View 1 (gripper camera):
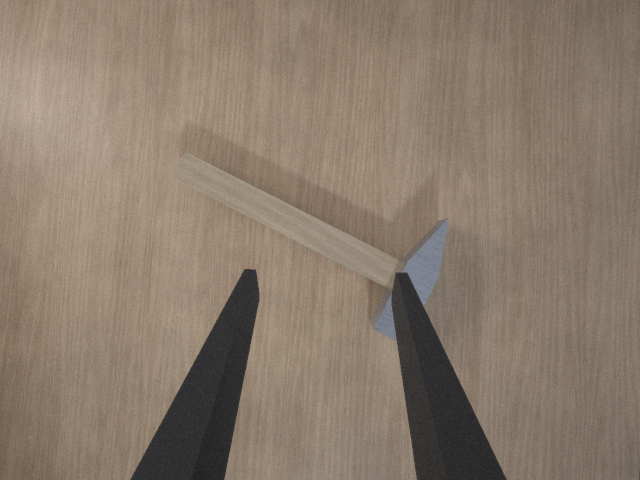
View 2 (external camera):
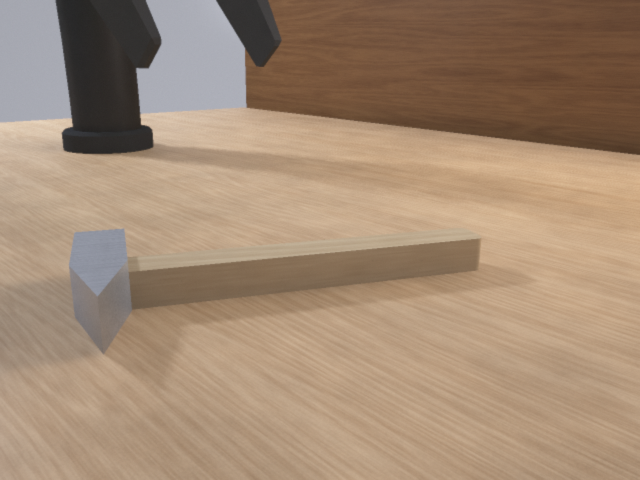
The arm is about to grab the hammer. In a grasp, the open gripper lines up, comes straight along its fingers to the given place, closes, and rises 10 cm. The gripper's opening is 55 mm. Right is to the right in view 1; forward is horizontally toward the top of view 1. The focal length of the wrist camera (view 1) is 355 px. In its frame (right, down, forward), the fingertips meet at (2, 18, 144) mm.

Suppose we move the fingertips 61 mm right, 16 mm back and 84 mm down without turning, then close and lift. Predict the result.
A finger hits the hammer on the way in.

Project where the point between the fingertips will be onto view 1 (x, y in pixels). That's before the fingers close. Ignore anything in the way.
(421, 298)

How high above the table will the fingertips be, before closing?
11 mm
